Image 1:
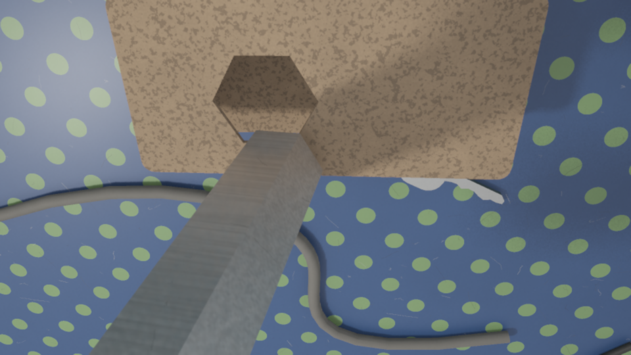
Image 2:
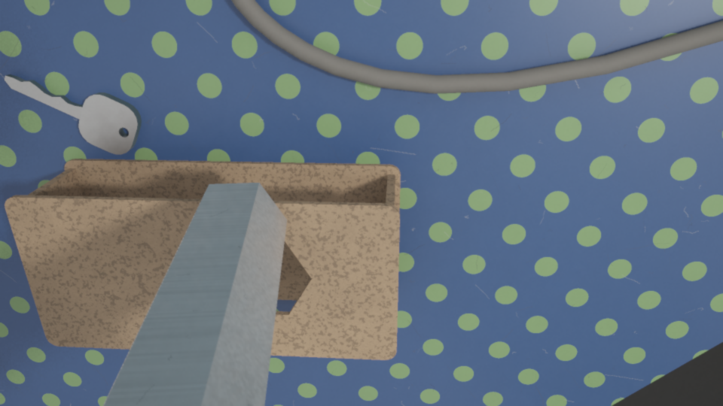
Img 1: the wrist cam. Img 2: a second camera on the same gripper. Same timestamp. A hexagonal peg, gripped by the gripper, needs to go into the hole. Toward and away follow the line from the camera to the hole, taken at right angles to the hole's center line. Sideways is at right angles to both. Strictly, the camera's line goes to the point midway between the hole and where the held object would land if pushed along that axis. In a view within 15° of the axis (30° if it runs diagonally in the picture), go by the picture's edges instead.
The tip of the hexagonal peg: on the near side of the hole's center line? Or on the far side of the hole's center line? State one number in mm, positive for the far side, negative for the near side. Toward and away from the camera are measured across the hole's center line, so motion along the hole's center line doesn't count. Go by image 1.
20.8
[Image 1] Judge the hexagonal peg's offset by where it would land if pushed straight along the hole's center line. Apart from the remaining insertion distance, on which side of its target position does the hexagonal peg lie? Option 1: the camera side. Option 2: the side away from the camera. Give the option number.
2
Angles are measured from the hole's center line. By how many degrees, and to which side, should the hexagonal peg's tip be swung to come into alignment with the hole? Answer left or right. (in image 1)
8 degrees, left
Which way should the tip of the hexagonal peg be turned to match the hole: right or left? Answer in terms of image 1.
Left
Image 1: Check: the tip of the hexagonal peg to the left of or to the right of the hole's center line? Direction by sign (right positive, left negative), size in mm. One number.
12.3
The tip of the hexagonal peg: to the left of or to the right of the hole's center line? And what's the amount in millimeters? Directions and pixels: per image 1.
right, 12.3 mm
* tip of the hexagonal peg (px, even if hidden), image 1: (280, 164)
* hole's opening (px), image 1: (265, 101)
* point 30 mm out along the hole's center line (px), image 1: (248, 140)
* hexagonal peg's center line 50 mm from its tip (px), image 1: (232, 251)
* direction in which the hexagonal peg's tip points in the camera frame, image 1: [0.21, -0.50, 0.84]
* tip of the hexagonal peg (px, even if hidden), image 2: (239, 220)
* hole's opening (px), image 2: (260, 277)
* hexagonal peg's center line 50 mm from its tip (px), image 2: (212, 309)
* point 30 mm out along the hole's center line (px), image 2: (236, 330)
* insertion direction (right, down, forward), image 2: [0.07, -0.42, 0.90]
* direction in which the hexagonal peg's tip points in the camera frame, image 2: [-0.07, -0.42, 0.90]
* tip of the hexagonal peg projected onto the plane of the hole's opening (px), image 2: (240, 217)
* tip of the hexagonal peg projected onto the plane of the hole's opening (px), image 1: (281, 161)
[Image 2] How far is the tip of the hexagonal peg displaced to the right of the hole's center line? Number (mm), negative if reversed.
-15.3
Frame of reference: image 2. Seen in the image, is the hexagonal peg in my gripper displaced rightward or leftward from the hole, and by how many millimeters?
Leftward, 15.3 mm
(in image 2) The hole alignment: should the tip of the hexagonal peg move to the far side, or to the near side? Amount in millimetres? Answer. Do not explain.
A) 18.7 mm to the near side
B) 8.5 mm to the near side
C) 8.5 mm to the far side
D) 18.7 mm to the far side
D
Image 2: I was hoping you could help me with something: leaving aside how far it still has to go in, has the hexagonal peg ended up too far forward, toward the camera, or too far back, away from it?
forward
